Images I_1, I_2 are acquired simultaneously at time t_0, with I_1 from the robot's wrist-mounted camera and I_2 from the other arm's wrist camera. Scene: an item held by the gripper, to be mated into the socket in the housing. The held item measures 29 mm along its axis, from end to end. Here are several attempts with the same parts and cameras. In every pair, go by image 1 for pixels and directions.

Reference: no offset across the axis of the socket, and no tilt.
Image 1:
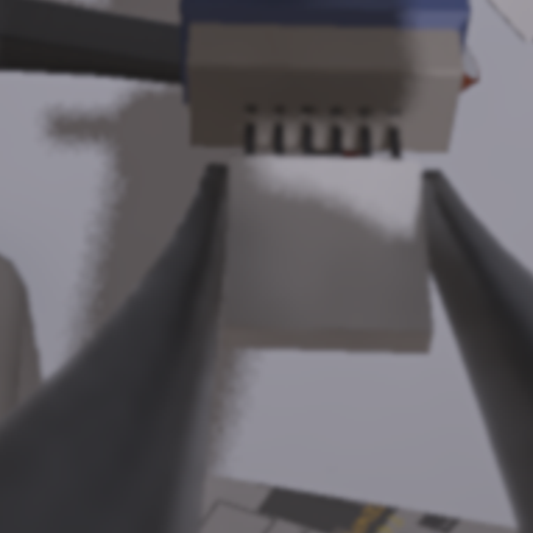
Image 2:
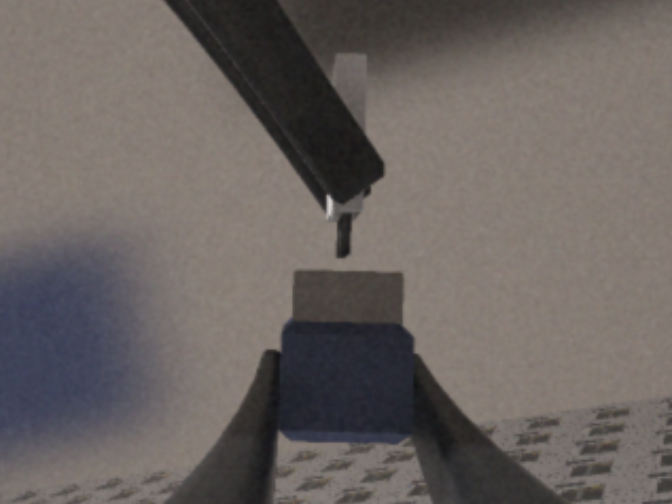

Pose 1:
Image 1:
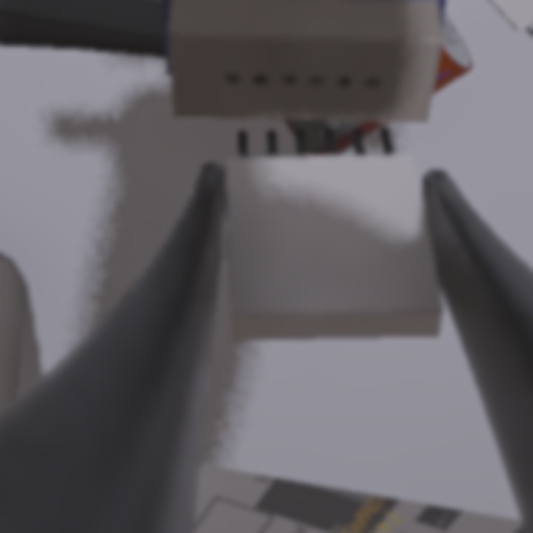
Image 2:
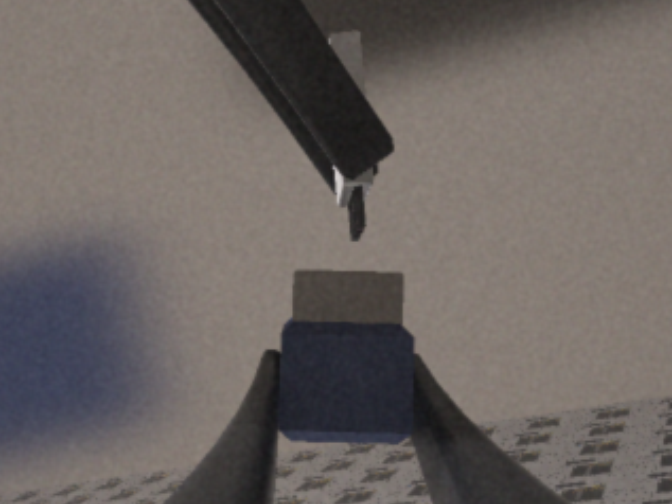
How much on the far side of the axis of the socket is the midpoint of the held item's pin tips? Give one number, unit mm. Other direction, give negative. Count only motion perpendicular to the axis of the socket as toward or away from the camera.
2.5
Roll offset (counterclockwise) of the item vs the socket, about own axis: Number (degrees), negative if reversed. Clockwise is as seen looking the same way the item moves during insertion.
0
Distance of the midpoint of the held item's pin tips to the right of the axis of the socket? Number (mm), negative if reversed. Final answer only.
1.3
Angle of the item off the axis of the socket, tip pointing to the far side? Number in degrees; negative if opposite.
6
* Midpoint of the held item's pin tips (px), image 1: [314, 132]
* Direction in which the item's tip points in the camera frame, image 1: [-0.03, -0.63, 0.77]

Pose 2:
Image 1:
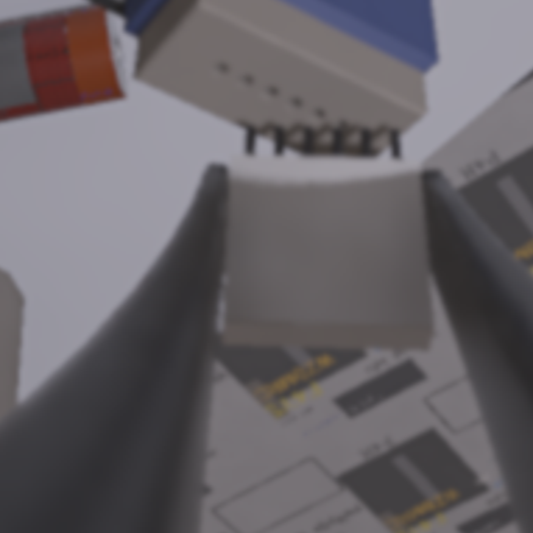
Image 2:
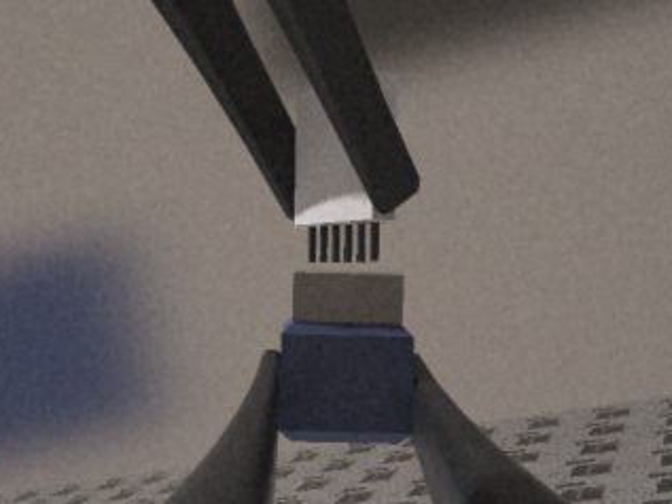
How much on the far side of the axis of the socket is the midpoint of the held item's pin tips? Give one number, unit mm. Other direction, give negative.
3.6
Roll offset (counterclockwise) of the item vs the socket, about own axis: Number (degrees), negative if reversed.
33
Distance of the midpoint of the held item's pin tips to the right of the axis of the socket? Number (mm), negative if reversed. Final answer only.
5.0
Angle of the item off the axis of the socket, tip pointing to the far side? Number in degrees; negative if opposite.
1
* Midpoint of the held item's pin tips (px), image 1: [322, 129]
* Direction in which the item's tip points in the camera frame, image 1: [0.04, -0.69, 0.73]

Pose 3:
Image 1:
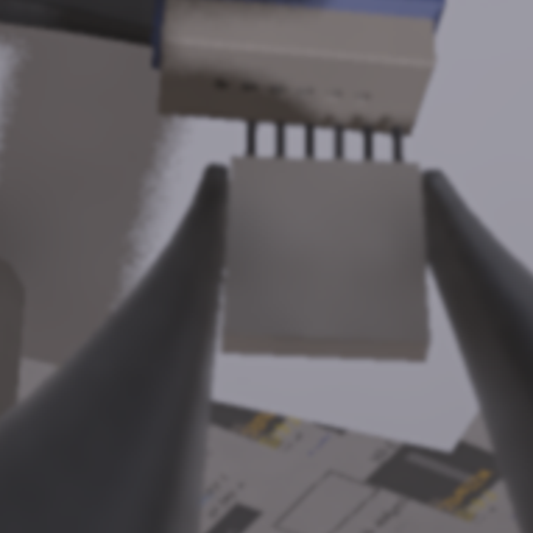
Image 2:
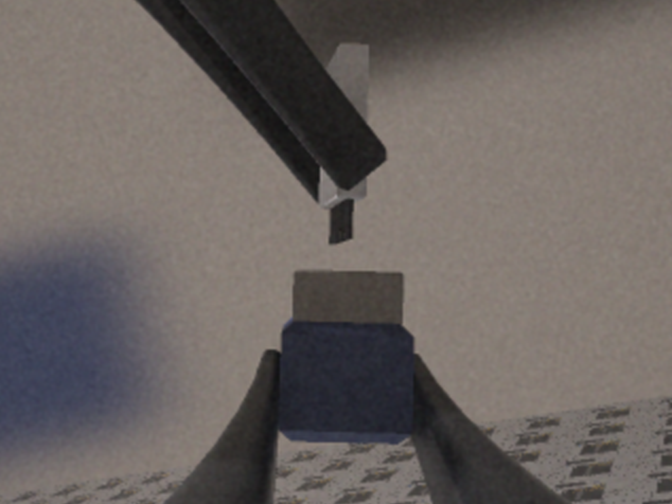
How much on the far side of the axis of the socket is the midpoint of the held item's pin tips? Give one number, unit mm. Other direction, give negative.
0.2
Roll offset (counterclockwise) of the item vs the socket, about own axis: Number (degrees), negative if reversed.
5
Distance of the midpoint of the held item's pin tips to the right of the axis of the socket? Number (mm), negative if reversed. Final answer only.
3.9
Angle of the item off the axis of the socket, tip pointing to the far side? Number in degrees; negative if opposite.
0
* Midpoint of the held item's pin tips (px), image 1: [324, 126]
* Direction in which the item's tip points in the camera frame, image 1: [0.05, -0.76, 0.64]

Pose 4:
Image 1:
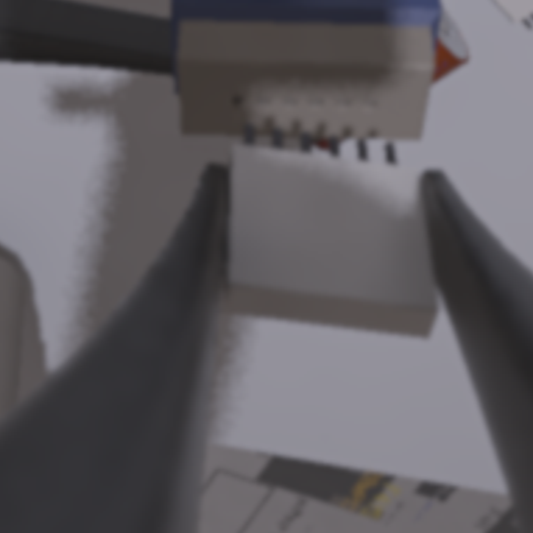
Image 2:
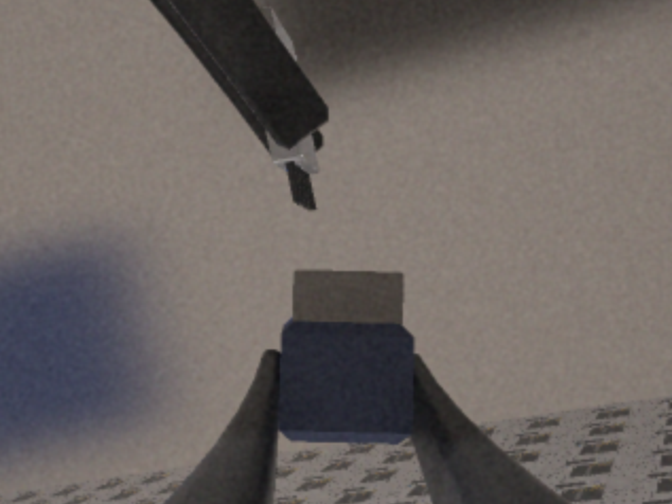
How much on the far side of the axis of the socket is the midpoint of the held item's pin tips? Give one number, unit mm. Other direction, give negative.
-5.9
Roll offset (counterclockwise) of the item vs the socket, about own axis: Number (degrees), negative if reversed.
-9
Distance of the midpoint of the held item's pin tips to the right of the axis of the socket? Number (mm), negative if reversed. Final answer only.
2.0
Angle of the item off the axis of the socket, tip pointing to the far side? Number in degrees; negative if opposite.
13
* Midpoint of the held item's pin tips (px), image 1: [319, 137]
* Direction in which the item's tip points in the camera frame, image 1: [0.02, -0.56, 0.83]
